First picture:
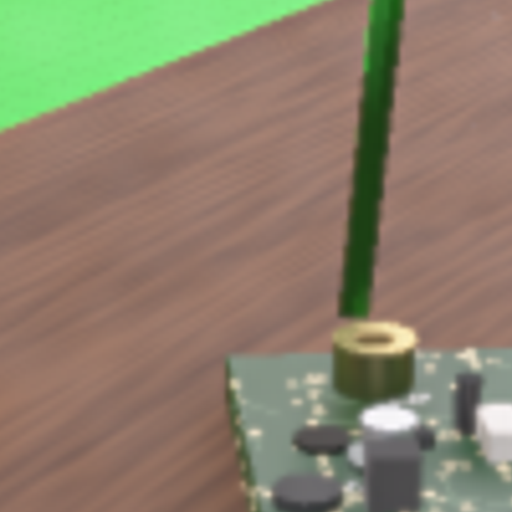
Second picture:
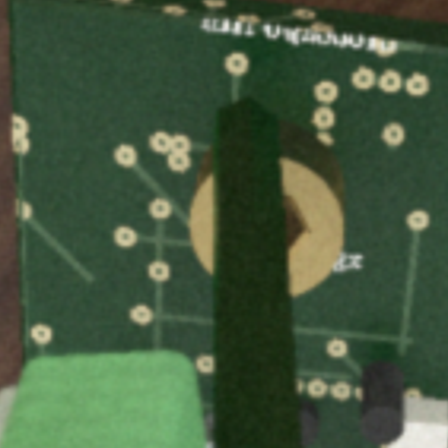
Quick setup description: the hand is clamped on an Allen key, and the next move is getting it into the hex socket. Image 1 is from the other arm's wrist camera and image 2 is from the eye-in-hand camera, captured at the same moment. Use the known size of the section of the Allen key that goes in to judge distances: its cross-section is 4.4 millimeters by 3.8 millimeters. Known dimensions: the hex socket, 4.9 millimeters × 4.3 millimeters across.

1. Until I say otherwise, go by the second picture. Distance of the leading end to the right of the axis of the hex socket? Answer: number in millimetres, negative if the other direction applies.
-2
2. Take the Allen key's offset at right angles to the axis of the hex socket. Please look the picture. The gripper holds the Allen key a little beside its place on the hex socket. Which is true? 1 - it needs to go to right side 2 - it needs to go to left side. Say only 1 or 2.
1
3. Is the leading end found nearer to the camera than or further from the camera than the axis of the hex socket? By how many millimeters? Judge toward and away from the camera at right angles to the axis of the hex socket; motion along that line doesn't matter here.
nearer, 7 mm
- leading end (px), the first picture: (353, 315)
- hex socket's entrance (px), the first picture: (374, 337)
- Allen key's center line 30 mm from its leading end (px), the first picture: (379, 79)
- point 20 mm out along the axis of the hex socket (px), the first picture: (380, 179)
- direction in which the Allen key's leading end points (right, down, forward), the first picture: [-0.07, 0.88, 0.47]
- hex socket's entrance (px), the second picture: (267, 229)
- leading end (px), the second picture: (245, 128)
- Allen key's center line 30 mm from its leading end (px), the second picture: (253, 367)
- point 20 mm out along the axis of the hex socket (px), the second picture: (250, 381)
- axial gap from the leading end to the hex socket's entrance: 0 mm
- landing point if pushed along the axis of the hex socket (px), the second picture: (246, 126)
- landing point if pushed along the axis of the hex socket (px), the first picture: (352, 317)
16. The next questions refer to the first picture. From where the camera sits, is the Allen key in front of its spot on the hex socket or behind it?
behind
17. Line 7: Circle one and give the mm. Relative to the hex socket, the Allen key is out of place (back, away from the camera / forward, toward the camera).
Back, away from the camera, 6 mm
